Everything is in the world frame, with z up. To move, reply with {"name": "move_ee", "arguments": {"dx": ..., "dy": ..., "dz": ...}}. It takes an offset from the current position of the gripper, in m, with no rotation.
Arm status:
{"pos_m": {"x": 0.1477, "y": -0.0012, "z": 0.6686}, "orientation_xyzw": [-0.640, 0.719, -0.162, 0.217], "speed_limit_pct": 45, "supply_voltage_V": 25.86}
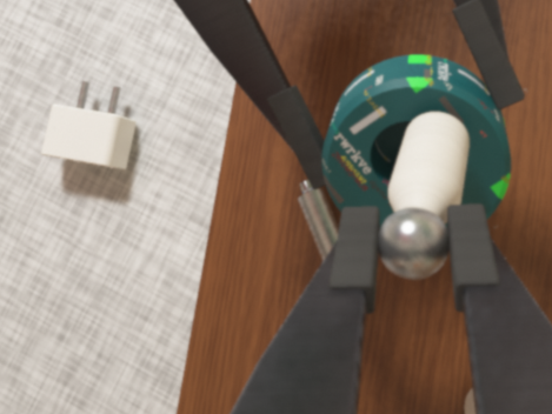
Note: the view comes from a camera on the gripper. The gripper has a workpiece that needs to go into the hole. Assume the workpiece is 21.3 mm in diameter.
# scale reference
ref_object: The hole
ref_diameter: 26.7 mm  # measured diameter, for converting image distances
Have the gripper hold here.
{"name": "move_ee", "arguments": {"dx": 0.0000, "dy": 0.0000, "dz": 0.0000}}
